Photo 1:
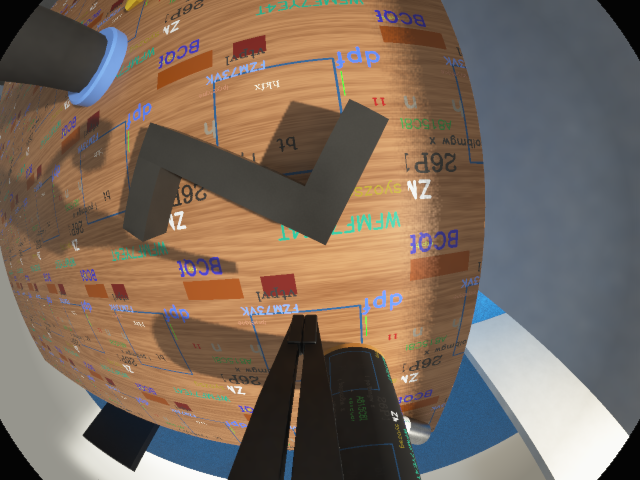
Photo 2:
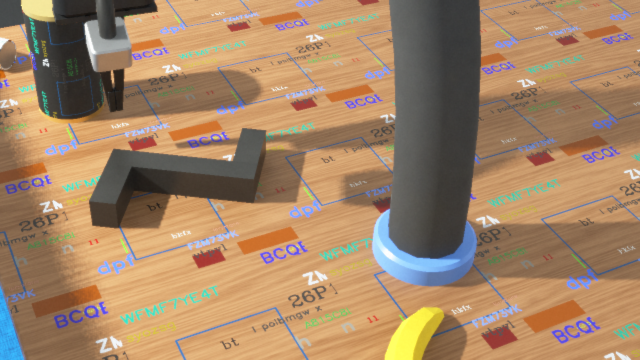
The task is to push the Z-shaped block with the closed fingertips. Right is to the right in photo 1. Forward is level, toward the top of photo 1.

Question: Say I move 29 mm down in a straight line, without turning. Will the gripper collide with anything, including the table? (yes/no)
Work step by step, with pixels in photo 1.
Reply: Path of the gripper's tip: (305, 321) to (308, 295)
Height above the table: 48 mm to 19 mm
Nothing is in the way.
Answer: no
